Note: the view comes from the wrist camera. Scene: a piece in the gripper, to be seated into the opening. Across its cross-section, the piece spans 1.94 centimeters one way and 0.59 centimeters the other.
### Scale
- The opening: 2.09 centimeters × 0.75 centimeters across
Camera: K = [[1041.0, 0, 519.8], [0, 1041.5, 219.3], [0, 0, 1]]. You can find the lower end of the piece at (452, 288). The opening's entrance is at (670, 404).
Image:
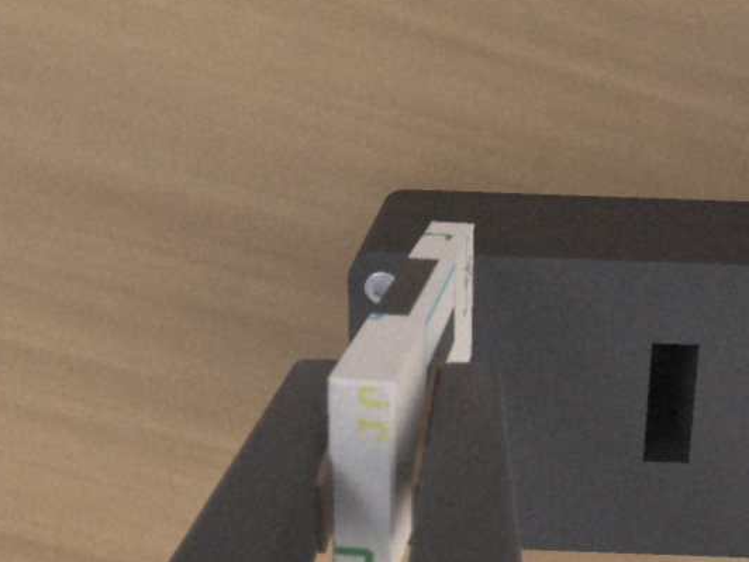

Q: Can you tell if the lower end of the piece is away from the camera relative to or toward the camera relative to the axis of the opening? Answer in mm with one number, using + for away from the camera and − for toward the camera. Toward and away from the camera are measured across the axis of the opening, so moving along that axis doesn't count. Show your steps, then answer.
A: Tip at (452, 288), opening at (670, 404)
Gap along the axis ≈ 11.4 mm
Pushed straight in, it lands at (457, 261)
Its miss has a component of 156.2 px toward the camera
Scale that way ≈ 5.91 px/mm
Offset = 156.2 / 5.91 = 26.4 mm
Answer: -26.4

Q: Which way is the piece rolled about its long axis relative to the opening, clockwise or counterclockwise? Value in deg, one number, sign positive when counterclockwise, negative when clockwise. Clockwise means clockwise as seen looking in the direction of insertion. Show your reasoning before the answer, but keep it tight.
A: Across its tip, its midline runs from (431, 287) to (472, 289)
Matched to the opening, that would run from (431, 286) to (472, 289)
So it's rolled about 0°
Answer: 0

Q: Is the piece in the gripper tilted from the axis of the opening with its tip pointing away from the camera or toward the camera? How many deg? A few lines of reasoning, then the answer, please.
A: Tip at (452, 288)
50 mm back along its center line: (378, 446)
If it were straight, that would be at (411, 473)
The difference has a component of 28.2 px toward the camera
At about 9.27 px/mm, that's 28.2 / 9.27 = 3.0 mm
Its back end leans asin(3.0 / 50) = 3° that way, so its tip points away from the camera
Answer: Away, 3°

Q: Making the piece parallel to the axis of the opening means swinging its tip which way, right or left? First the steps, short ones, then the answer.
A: Tip at (452, 288)
50 mm back along its center line: (378, 446)
If it were straight, that would be at (411, 473)
The difference has a component of 30.0 px left
At about 10.32 px/mm, that's 30.0 / 10.32 = 2.9 mm
Its back end leans asin(2.9 / 50) = 3° that way, so its tip points right
Answer: Left

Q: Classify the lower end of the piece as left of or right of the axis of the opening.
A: Left

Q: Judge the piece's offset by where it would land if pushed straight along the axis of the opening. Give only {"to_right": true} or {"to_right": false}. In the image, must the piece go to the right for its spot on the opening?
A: {"to_right": true}

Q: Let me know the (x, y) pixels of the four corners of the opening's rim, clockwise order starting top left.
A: (651, 343), (699, 344), (688, 463), (642, 461)

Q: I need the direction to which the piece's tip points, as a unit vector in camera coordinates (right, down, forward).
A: [0.08, -0.24, 0.97]

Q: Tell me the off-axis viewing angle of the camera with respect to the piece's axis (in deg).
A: 19°
